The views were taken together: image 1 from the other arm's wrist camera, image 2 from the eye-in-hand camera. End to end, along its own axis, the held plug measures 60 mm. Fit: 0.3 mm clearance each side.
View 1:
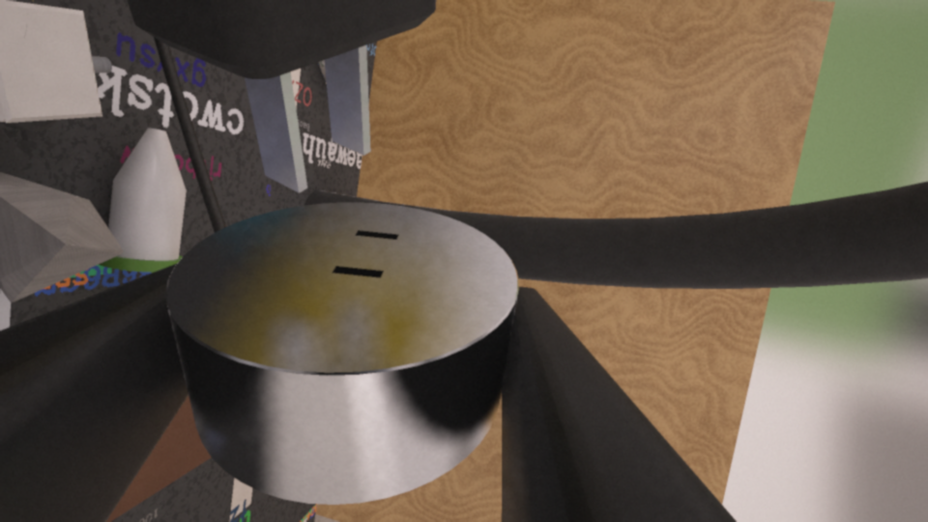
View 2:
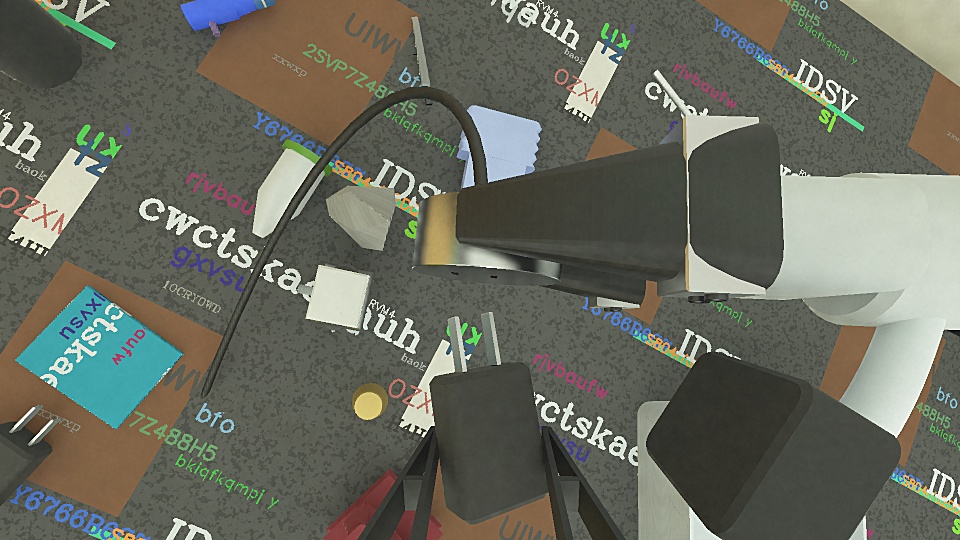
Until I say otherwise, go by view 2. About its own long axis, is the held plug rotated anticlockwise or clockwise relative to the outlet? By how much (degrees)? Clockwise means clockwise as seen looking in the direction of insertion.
clockwise, 28°
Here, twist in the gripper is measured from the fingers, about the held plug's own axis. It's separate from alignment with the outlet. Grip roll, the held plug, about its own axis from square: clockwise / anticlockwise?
clockwise
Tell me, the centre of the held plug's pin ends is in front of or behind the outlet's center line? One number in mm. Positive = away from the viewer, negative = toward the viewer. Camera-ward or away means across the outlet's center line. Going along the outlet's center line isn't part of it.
7.0
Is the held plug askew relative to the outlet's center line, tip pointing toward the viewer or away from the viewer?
away
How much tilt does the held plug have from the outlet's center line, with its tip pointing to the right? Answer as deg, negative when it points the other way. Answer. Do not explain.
-14
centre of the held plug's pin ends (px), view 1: (320,165)
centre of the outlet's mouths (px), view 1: (368,252)
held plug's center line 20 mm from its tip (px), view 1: (303,14)
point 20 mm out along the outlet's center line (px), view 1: (367,120)
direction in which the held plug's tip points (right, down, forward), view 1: [-0.10, 0.74, 0.67]
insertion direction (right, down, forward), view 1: [-0.09, 0.88, 0.47]
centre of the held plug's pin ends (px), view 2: (470,315)
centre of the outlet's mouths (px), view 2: (474,275)
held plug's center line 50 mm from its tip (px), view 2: (493,469)
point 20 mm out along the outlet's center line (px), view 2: (468,336)
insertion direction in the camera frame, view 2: [0.09, -0.99, 0.12]
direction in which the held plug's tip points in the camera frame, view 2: [-0.16, -0.98, 0.15]
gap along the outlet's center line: 12.9 mm
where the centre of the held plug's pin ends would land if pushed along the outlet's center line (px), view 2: (473,277)
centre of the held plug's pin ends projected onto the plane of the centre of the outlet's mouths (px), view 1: (325,245)
